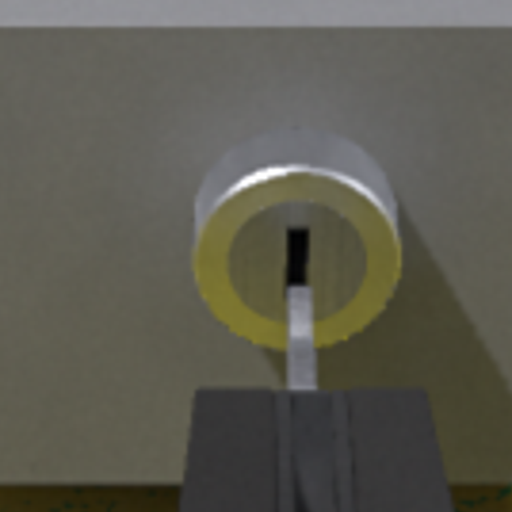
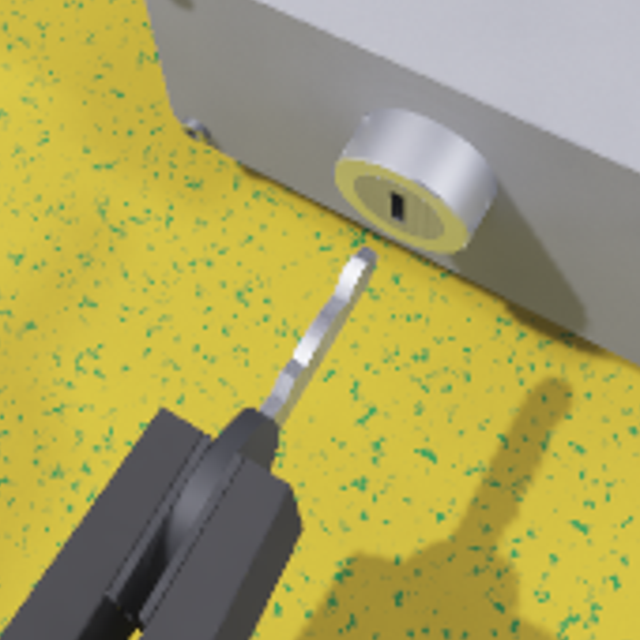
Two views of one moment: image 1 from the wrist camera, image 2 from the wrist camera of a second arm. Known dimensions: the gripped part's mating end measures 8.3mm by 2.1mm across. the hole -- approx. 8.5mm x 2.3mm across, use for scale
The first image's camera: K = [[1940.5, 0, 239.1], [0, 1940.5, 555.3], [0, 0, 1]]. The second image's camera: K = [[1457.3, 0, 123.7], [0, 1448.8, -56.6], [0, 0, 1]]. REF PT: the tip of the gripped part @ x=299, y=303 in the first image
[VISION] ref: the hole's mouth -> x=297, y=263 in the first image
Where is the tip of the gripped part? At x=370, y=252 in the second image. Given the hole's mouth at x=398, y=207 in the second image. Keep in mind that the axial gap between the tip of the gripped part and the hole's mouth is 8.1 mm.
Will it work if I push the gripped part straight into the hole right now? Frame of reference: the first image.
Yes. It's lined up and straight, so slide it straight in.
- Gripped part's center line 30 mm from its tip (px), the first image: x=305, y=479
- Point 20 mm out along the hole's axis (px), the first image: x=302, y=367
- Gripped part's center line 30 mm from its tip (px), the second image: x=258, y=437
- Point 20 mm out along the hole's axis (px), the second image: x=328, y=323
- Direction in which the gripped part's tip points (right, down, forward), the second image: [0.56, -0.71, 0.43]
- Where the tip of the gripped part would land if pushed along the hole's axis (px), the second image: x=398, y=207
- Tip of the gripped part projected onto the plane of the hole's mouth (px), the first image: x=297, y=263
